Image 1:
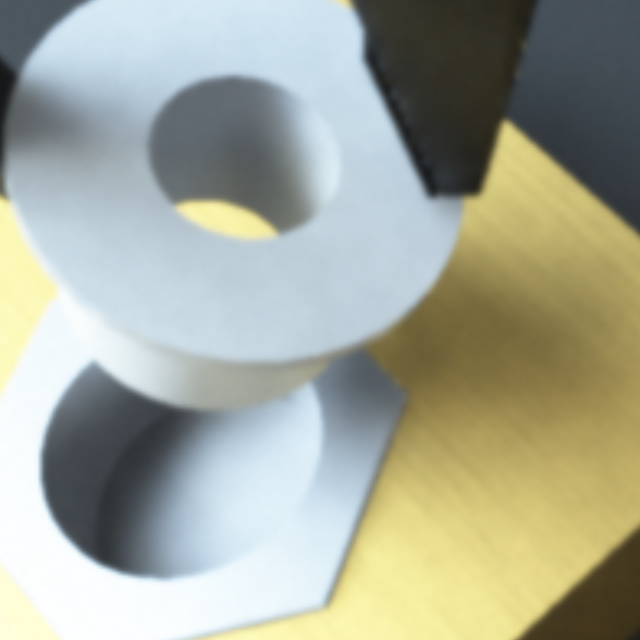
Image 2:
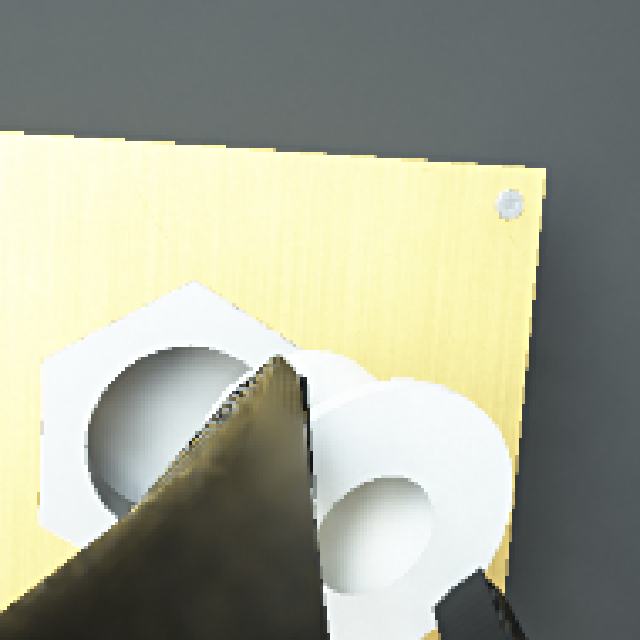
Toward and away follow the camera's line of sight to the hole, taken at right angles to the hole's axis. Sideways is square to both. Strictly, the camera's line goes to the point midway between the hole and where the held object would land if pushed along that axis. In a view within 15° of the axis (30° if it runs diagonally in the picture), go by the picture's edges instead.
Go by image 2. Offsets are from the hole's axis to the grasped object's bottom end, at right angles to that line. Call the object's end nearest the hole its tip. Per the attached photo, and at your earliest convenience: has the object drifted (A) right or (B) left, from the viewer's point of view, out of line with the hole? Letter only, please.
A
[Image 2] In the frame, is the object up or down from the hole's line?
It's up from the line in the frame.
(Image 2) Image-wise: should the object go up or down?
Down
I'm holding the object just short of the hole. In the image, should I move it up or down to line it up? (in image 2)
down
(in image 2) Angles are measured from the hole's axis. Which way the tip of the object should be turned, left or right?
It should be turned to the right.
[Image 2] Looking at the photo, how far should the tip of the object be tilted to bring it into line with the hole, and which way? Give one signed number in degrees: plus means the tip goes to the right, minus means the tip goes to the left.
14°
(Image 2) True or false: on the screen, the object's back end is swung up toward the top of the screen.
False
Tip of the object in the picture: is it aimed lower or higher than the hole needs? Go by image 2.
higher
